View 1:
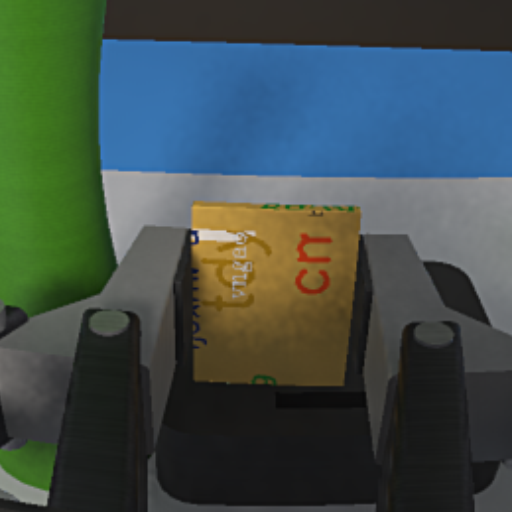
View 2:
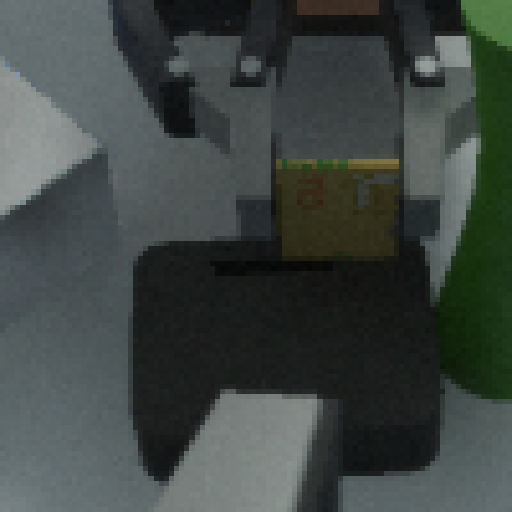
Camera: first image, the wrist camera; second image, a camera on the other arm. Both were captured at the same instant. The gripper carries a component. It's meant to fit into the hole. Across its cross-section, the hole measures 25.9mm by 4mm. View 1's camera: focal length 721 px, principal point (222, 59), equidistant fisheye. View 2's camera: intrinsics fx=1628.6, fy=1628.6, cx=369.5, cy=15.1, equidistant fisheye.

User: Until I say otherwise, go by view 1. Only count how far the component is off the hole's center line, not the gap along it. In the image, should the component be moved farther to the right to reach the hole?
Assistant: Yes
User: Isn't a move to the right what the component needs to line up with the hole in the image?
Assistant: Yes
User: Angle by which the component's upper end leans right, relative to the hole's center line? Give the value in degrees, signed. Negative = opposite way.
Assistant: -1
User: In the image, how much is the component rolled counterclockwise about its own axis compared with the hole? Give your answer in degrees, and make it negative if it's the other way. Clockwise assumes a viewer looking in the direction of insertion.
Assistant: -3
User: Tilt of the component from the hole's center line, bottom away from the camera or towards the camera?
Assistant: Towards
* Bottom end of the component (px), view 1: (268, 381)
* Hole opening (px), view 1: (353, 399)
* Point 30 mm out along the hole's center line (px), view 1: (376, 252)
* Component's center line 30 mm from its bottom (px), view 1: (276, 219)
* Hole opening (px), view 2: (271, 266)
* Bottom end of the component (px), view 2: (338, 253)
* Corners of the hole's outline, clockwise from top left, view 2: (210, 262), (332, 255), (333, 270), (211, 277)
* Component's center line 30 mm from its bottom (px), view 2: (338, 168)
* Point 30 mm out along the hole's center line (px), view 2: (264, 174)
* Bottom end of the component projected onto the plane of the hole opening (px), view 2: (338, 265)
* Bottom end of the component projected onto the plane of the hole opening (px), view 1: (267, 397)
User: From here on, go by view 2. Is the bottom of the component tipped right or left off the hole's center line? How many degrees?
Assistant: Left, 1°
